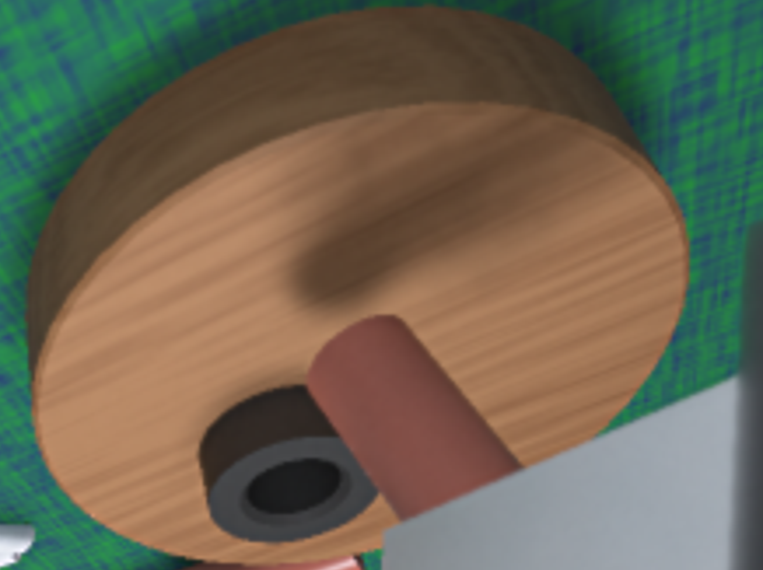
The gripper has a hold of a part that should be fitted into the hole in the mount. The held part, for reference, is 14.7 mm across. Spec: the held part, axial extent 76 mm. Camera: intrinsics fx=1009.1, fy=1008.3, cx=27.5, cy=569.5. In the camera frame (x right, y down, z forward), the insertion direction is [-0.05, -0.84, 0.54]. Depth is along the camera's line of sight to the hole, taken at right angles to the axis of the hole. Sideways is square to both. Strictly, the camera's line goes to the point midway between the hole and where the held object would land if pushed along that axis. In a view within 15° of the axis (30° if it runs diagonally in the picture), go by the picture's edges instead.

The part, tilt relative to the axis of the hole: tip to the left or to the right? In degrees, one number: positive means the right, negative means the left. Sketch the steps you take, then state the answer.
Tip at (357, 358)
20 mm back along its center line: (438, 466)
If it were straight, that would be at (394, 476)
The difference has a component of 45.9 px to the right
At about 8.75 px/mm, that's 45.9 / 8.75 = 5.2 mm
Its back end leans asin(5.2 / 20) = 15° that way, so its tip points to the left
Final answer: -15
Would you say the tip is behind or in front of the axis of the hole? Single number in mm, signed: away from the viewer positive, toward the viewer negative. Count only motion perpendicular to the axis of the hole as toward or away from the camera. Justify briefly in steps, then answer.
Tip at (357, 358), hole at (295, 493)
Gap along the axis ≈ 2.2 mm
Pushed straight in, it lands at (353, 347)
Its miss has a component of 122.9 px toward the viewer
Scale that way ≈ 4.17 px/mm
Offset = 122.9 / 4.17 = 29.5 mm
Final answer: -29.5
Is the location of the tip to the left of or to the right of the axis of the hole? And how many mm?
13.4 mm right
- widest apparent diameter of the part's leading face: 118 px
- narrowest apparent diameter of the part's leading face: 61 px
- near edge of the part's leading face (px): (351, 324)
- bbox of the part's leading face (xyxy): [306, 314, 408, 399]
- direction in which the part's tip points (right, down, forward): [-0.32, -0.78, 0.54]
